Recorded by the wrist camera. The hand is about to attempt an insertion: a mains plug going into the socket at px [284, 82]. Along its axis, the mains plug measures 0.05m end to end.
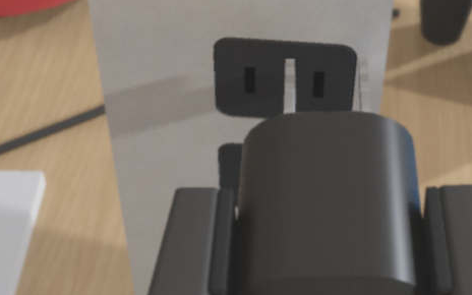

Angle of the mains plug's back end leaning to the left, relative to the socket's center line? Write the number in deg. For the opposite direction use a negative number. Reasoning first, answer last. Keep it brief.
Tip at (326, 69)
30 mm back along its center line: (329, 212)
If it were straight, that would be at (319, 208)
The difference has a component of 10.7 px to the right
At about 6.67 px/mm, that's 10.7 / 6.67 = 1.6 mm
Its back end leans asin(1.6 / 30) = 3° that way, so its tip points to the left
So: -3
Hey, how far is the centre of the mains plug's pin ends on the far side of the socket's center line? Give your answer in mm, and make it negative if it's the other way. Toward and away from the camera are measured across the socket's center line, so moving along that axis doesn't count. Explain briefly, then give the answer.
Tip at (326, 69), socket at (284, 82)
Gap along the axis ≈ 2.8 mm
Pushed straight in, it lands at (327, 58)
Its miss has a component of 27.5 px nearer to the camera
Scale that way ≈ 3.98 px/mm
Offset = 27.5 / 3.98 = 6.9 mm
So: -6.9
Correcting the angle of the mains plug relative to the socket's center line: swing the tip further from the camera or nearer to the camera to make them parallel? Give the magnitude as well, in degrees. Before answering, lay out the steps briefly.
If it were straight, the mains plug would be seen about 44° from end-on
It's seen about 46° from end-on
Its back end leans 46 - 44 = 2° further from the camera, so its tip points nearer to the camera
So: Further, 2 degrees
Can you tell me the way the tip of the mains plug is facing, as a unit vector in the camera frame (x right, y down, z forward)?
[0.01, -0.65, 0.76]
